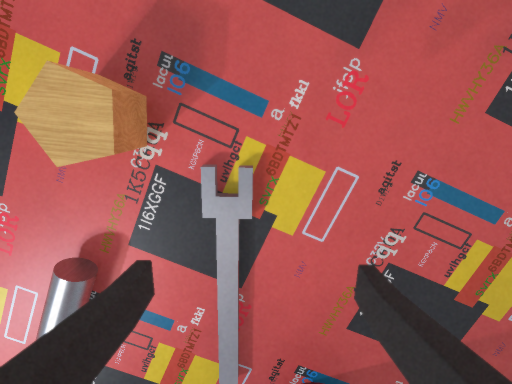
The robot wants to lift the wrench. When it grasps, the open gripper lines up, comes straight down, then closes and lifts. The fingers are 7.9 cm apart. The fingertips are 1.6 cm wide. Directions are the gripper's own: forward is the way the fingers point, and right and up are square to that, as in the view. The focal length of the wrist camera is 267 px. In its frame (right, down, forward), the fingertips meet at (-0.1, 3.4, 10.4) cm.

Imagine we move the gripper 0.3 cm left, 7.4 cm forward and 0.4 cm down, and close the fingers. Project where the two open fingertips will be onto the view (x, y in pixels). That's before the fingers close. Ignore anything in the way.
(190, 219) and (310, 221)

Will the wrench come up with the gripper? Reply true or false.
false

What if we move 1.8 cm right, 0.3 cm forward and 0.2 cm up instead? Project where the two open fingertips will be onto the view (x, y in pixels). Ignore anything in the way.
(200, 269) and (398, 273)

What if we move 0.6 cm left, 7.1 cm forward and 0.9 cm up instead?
(184, 201) and (308, 204)

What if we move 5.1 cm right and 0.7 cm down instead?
(284, 295) and (483, 299)

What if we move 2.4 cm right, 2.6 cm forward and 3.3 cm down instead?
(224, 306) and (376, 309)

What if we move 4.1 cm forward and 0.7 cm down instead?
(183, 245) and (328, 248)

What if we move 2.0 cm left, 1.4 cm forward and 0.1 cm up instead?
(118, 256) and (298, 260)
